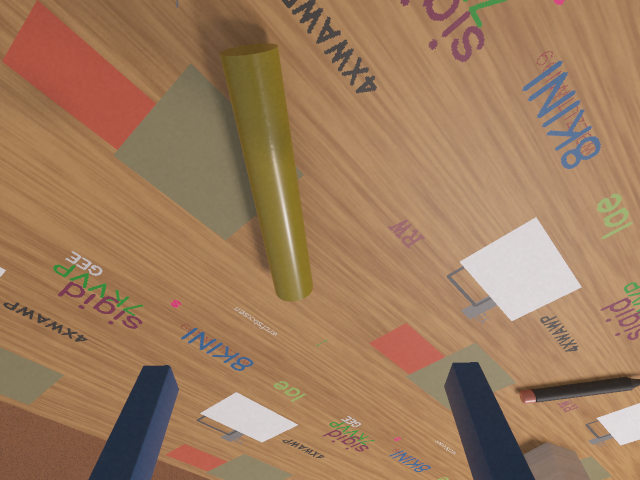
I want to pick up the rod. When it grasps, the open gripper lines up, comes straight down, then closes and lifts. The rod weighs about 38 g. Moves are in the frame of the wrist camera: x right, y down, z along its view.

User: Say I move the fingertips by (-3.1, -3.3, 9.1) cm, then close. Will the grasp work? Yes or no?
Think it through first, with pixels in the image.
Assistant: Open fingertips: (183, 248) and (327, 247)
Their height above the table: 0.9 cm
Way in: clear.
The fingers overlap it by 1.2 cm from their tips.
Width at the pads: 2.0 cm
Once gripped, the pads press on it head-on.
Weight: about 38 g
Center of mass: (276, 193), 3.3 cm horizontally from the middle of where it's gripped
The pads can hold that.
Answer: Yes

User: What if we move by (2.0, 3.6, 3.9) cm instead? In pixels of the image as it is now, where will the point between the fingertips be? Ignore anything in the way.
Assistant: (367, 433)

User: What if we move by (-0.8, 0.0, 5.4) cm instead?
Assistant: (296, 329)

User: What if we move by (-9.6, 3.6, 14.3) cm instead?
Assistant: (170, 351)

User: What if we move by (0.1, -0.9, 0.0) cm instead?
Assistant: (315, 342)
